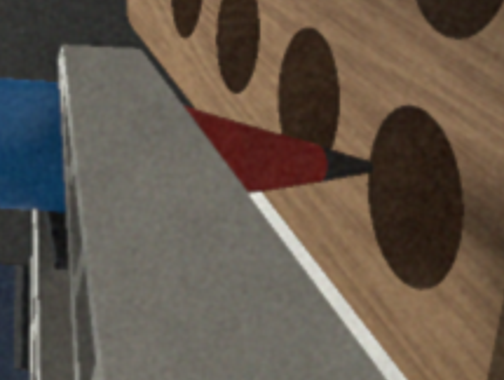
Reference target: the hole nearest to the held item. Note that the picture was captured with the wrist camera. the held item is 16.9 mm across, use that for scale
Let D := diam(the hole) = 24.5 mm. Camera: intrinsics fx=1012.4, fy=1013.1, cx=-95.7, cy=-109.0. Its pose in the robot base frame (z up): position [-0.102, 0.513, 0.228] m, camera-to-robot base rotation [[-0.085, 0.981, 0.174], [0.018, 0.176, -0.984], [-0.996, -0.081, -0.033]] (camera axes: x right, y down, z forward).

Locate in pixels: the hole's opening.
[411, 195]
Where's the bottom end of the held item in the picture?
[370, 167]
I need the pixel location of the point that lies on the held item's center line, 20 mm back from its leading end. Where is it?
[229, 157]
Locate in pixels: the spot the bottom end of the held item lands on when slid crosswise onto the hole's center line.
[369, 192]
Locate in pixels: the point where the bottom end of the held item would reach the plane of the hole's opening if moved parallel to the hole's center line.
[412, 170]
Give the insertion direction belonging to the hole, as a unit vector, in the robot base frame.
[0.00, 0.00, -1.00]
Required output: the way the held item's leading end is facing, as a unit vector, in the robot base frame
[0.01, -0.04, -1.00]
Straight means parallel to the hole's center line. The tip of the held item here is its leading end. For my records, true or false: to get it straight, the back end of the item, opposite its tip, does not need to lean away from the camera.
False
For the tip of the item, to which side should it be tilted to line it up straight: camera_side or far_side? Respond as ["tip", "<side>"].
["tip", "camera_side"]
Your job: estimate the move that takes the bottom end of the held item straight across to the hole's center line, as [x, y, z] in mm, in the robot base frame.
[3.3, 0.9, 0.0]
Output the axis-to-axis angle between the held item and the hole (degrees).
2
